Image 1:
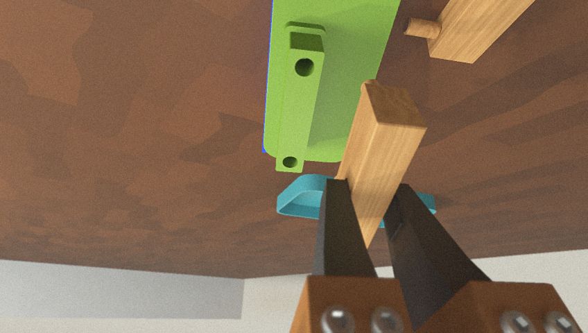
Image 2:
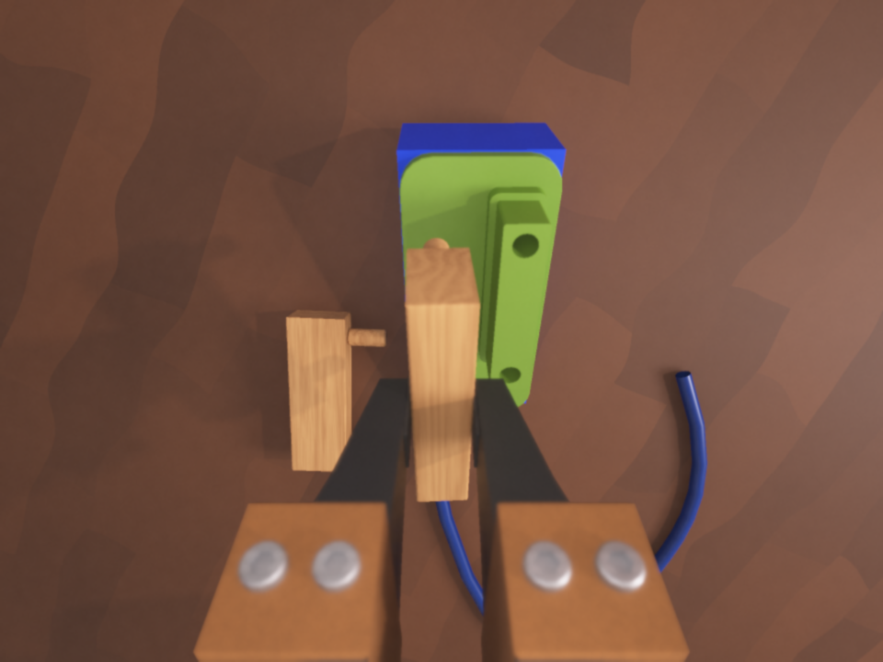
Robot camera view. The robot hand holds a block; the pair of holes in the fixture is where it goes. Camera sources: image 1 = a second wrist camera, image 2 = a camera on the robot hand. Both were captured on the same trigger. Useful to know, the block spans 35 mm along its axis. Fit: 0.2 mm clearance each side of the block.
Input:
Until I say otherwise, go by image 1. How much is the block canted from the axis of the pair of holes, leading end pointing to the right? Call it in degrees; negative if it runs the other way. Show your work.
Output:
Leading end at (353, 138)
30 mm back along its center line: (365, 195)
If it were straight, that would be at (368, 196)
The difference has a component of 2.3 px to the left
At about 3.2 px/mm, that's 2.3 / 3.2 = 0.7 mm
Its tail end leans asin(0.7 / 30) = 1° that way, so its leading end points to the right
Answer: 1
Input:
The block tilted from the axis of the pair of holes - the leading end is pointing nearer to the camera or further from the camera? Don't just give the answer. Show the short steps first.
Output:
Leading end at (353, 138)
30 mm back along its center line: (365, 195)
If it were straight, that would be at (368, 196)
The difference has a component of 1.7 px nearer to the camera
At about 2.04 px/mm, that's 1.7 / 2.04 = 0.8 mm
Its tail end leans asin(0.8 / 30) = 2° that way, so its leading end points further from the camera
Answer: further
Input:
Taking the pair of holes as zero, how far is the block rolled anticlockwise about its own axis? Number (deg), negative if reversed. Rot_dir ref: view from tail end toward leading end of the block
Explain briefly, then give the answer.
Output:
Across its leading end, its midline runs from (346, 137) to (361, 138)
Matched to the pair of holes, that would run from (346, 137) to (361, 138)
So it's rolled about 0°
Answer: 0
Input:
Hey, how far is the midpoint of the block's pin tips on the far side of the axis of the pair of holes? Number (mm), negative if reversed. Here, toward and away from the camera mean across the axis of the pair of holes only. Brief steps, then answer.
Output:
Image 1: leading end at (353, 138), pair of holes at (296, 120)
Image 2: leading end at (436, 322), pair of holes at (517, 317)
Let g be the gap along the axis, d the offset away from image 1's camera, and s the offset to the right in image 1
s ≈ 21.0 mm
In image 1 it looks 7.4 mm out along the axis: 0.57 g + 0.81 d - 0.12 s = 7.4
In image 2 it looks -3.9 mm out along the axis: 0.6 g - 0.8 d + 0.01 s = -3.9
Solving: g = 4.9 mm, d = 8.8 mm
Answer: 8.8
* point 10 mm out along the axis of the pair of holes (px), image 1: (297, 136)
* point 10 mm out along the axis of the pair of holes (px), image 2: (522, 339)
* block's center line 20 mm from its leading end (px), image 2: (439, 373)
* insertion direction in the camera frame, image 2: [-0.01, -0.61, 0.79]
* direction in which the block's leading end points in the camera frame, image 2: [-0.04, -0.62, 0.78]
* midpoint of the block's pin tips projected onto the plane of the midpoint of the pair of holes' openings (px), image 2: (436, 311)
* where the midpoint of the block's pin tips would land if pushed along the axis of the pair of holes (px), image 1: (351, 130)
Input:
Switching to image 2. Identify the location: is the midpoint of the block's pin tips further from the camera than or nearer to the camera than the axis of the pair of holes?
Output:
nearer
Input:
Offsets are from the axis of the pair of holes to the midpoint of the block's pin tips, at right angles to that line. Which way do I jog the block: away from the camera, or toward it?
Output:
away
